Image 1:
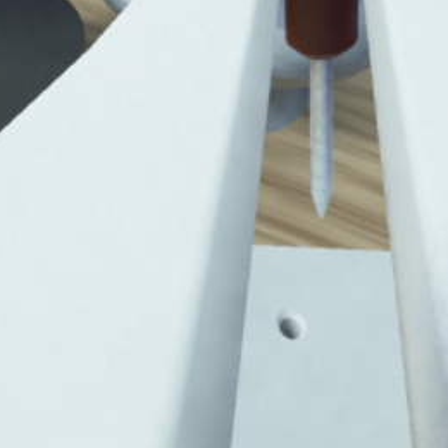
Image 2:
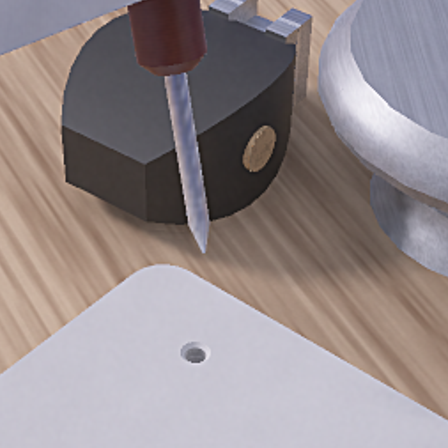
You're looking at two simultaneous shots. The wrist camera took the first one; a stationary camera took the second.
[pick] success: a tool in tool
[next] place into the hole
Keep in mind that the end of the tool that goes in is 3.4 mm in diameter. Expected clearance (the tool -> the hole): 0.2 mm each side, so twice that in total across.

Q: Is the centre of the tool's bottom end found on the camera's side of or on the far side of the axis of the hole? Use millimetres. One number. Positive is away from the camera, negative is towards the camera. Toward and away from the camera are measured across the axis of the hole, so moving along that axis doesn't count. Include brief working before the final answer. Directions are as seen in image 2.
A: Image 2: tip at (204, 252), hole at (195, 352)
Image 1: tip at (321, 217), hole at (291, 325)
Let g be the gap along the axis, d the offset away from image 2's camera, and s the offset to the right in image 2
s ≈ 1.3 mm
In image 2 it looks 16.2 mm out along the axis: 0.7 g + 0.71 d = 16.2
In image 1 it looks -2.9 mm across the axis (right is positive): -0.97 d + 0.25 s = -2.9
Solving: g = 19.8 mm, d = 3.3 mm
Answer: 3.3
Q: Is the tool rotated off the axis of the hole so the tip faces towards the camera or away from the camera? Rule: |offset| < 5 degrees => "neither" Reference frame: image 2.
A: towards
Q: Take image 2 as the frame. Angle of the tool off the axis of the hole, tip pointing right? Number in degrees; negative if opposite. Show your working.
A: Tip at (204, 252)
30 mm back along its center line: (174, 71)
If it were straight, that would be at (206, 96)
The difference has a component of 32.1 px left
At about 6.73 px/mm, that's 32.1 / 6.73 = 4.8 mm
Its upper end leans asin(4.8 / 30) = 9° that way, so its tip points right
Answer: 9
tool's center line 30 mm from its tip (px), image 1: (321, 49)
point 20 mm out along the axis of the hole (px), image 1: (334, 234)
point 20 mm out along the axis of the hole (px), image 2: (196, 265)
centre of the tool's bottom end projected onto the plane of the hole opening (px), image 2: (203, 338)
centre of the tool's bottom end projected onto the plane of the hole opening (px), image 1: (280, 305)
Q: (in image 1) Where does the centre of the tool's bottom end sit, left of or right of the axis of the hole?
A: left
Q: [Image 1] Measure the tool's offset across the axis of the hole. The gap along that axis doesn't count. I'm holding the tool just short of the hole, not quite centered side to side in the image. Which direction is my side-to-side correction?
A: Rightward.
